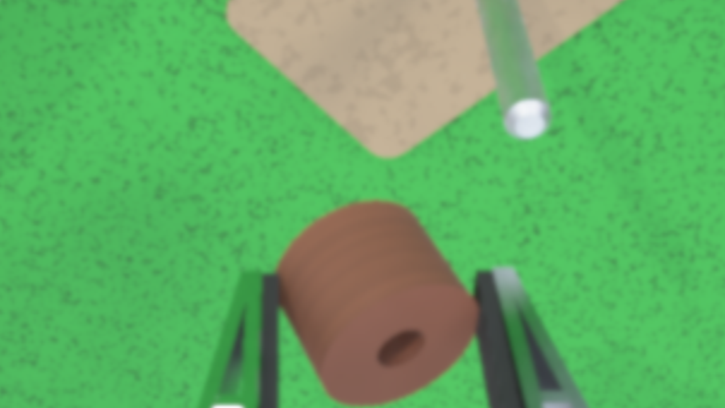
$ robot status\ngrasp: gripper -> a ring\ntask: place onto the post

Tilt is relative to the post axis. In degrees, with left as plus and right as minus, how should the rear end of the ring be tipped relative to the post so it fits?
+21°
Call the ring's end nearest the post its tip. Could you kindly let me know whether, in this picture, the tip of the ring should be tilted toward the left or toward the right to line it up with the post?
The tip should be tilted toward the right.
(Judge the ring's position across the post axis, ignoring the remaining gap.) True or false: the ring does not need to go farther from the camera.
True
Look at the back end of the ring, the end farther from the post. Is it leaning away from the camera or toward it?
Away
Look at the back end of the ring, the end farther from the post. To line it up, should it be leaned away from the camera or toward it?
Toward it
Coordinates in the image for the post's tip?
(529, 125)
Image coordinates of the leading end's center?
(348, 261)
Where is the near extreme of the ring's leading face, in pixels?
(337, 206)
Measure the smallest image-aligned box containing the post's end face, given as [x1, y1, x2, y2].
[515, 114, 543, 136]
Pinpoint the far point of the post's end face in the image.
(530, 136)
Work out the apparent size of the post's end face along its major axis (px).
29 px
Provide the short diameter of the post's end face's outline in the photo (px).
22 px
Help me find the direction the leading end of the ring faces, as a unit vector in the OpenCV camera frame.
[-0.38, -0.67, 0.63]
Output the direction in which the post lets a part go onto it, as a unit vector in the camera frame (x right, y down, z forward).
[-0.01, -0.70, 0.72]
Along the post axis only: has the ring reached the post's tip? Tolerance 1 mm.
No
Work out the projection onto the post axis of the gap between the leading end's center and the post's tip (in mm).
10.9 mm
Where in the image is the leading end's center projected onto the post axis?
(542, 174)
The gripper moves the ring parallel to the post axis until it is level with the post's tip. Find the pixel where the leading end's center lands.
(345, 212)
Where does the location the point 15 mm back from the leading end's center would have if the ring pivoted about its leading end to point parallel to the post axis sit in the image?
(352, 338)
